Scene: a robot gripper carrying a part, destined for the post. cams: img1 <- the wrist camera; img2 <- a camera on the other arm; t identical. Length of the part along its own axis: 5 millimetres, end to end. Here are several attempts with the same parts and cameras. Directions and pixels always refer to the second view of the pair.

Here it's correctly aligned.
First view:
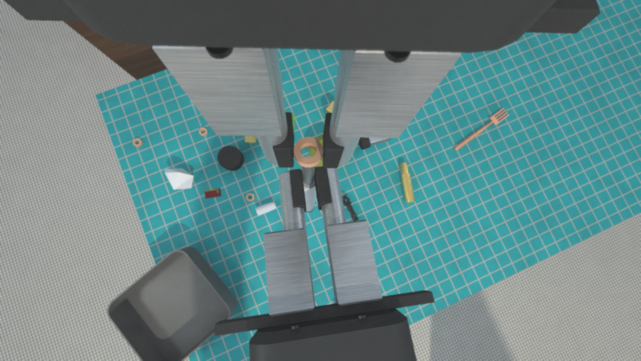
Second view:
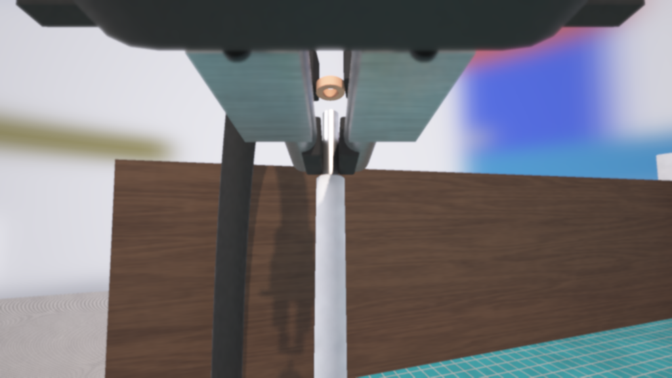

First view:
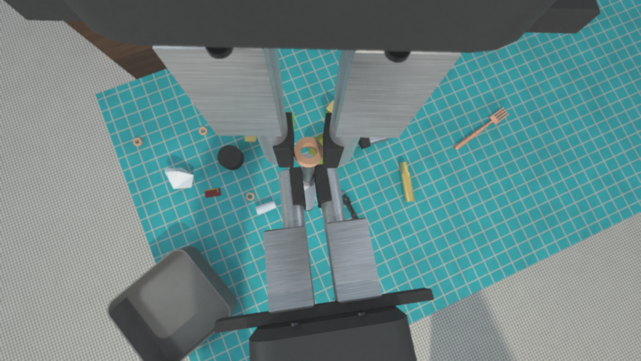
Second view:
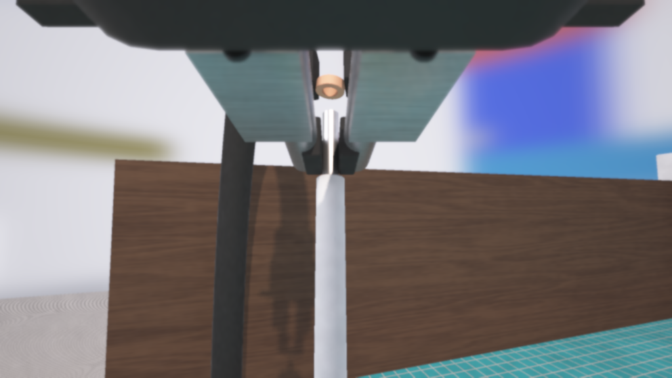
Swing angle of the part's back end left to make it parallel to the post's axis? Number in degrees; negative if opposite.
6.2
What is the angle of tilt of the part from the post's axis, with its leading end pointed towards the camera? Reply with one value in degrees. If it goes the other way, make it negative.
-1.8
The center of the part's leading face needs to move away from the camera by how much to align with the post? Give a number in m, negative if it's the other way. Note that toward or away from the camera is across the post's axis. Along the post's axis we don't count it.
0.0013
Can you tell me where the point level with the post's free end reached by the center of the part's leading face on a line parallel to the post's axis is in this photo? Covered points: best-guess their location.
(329, 112)
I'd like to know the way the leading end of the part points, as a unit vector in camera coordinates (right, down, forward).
[-0.11, 0.97, -0.20]
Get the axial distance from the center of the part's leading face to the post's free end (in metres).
0.0117 m

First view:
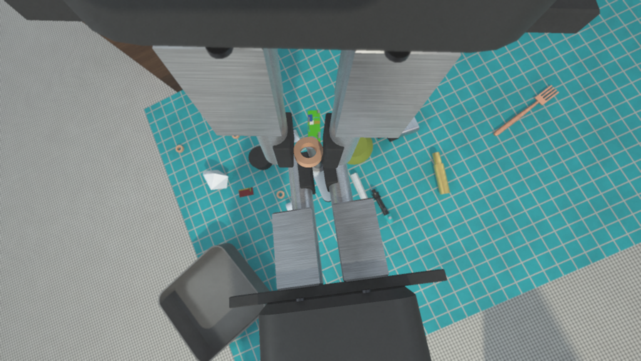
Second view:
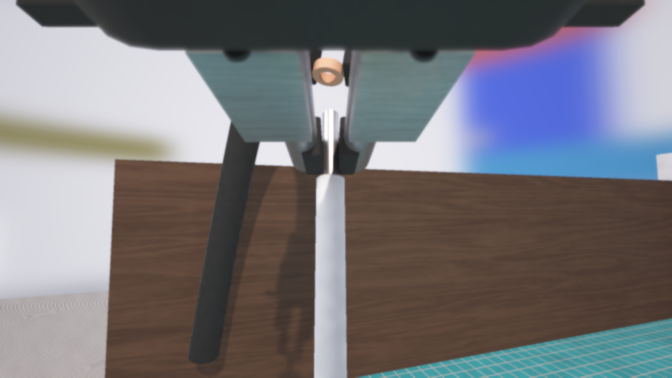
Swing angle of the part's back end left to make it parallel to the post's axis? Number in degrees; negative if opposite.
8.7
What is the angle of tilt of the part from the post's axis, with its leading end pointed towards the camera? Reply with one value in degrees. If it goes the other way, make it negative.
-1.8
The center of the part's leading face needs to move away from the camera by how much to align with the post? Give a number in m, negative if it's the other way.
0.0125
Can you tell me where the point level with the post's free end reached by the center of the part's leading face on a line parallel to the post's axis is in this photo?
(327, 100)
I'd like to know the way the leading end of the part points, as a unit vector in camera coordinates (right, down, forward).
[-0.15, 0.97, -0.19]
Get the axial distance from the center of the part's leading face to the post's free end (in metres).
0.0123 m

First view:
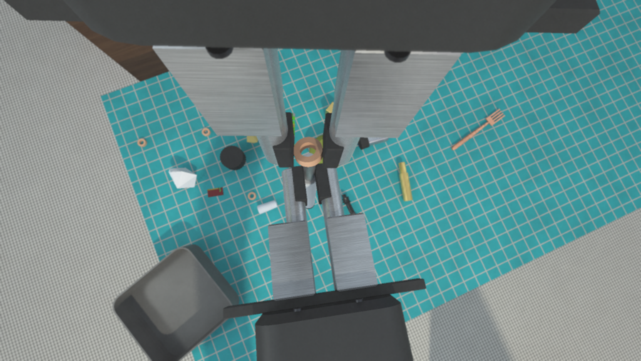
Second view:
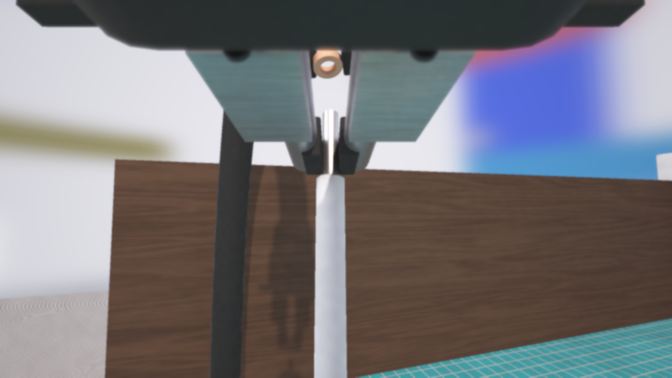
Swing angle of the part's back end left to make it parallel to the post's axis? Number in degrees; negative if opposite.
-5.8
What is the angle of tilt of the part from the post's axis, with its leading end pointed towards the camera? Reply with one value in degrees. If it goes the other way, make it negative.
9.0
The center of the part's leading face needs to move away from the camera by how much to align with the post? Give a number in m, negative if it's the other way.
0.0062
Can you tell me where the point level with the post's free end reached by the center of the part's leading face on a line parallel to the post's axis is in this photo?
(328, 107)
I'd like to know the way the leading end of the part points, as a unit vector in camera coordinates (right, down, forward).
[0.10, 0.92, -0.37]
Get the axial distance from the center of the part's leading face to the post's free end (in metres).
0.0225 m
